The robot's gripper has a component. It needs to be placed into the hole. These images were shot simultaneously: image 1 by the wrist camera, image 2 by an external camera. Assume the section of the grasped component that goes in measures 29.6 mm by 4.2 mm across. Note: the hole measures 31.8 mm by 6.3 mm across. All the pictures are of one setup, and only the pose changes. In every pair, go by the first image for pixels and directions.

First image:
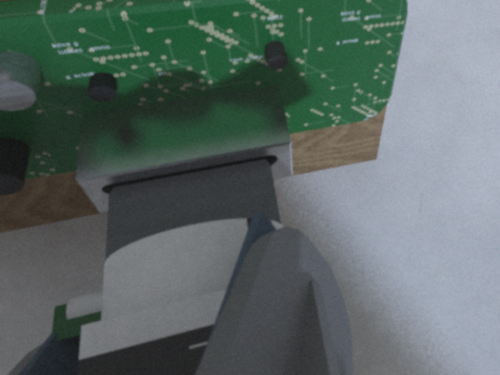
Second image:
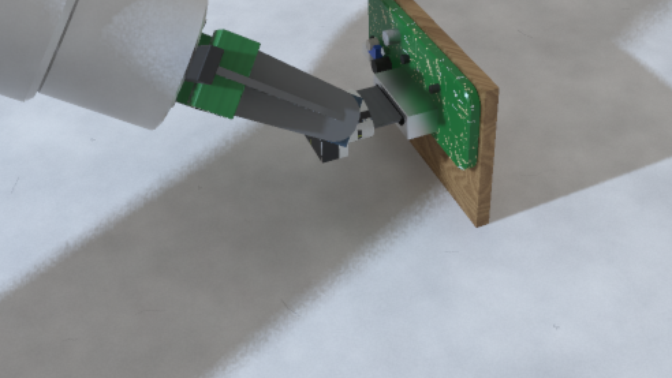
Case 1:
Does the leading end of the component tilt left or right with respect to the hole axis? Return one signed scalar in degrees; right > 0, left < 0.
0
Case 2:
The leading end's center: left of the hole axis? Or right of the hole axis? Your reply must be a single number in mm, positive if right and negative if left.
-0.2
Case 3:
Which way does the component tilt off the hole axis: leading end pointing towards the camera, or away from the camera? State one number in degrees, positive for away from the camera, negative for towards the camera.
0
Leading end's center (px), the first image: [194, 177]

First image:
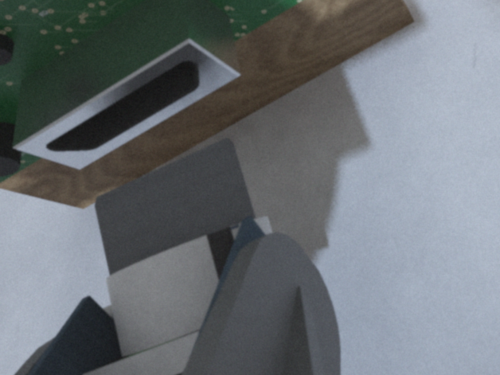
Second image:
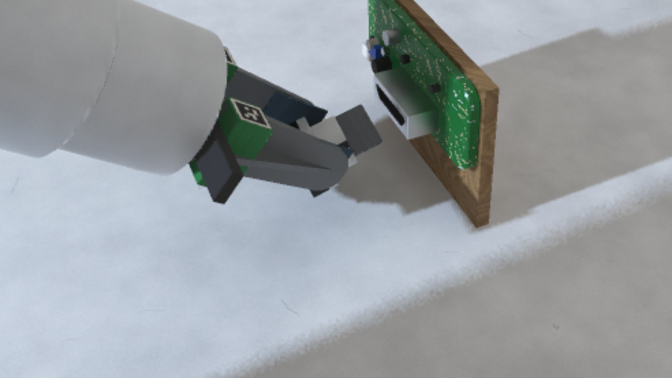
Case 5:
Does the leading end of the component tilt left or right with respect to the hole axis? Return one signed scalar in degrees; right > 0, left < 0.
-10
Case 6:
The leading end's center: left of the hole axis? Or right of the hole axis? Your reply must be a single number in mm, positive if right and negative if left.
5.6
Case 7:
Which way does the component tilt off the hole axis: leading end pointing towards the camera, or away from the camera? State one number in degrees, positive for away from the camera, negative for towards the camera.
-17
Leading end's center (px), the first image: [167, 168]

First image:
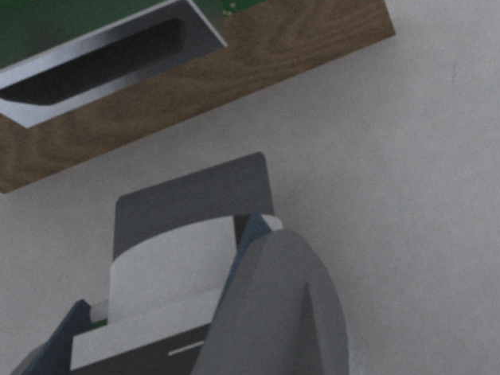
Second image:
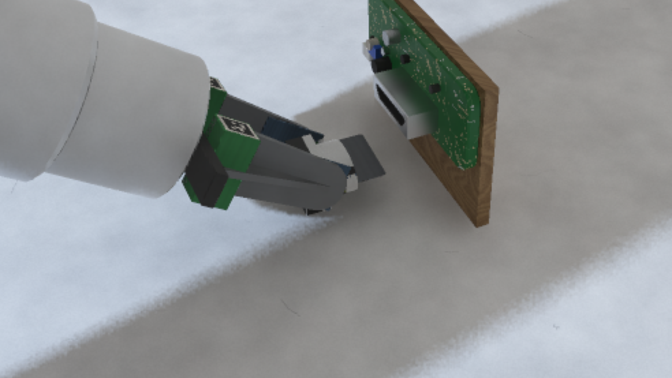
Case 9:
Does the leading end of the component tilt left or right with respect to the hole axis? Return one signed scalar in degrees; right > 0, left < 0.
0
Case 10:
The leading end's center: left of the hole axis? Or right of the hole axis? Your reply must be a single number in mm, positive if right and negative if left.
15.2
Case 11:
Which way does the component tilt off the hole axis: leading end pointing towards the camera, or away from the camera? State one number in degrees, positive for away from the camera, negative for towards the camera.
0
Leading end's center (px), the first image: [194, 177]

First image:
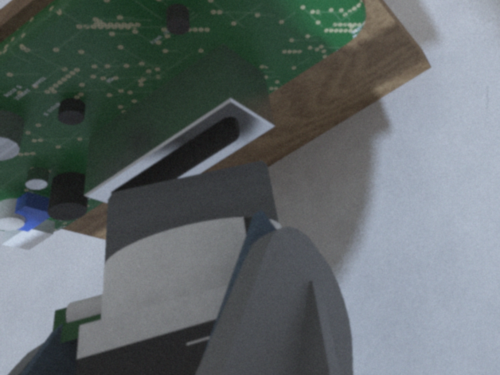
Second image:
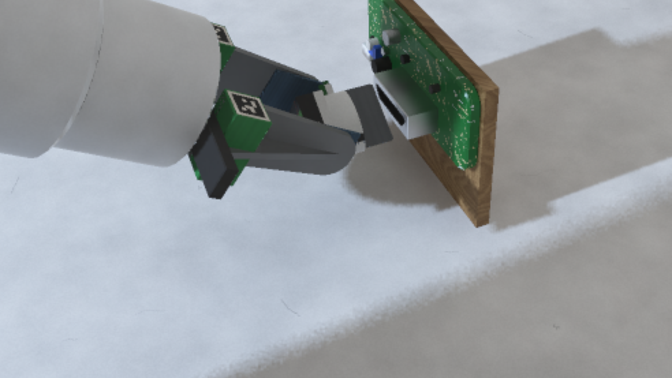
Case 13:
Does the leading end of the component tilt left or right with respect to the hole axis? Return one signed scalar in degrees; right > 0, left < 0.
-1
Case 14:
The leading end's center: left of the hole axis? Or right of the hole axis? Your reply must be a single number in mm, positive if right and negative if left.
2.1
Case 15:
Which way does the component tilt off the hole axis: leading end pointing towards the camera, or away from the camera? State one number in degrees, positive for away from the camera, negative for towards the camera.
1
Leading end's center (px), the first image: [192, 181]
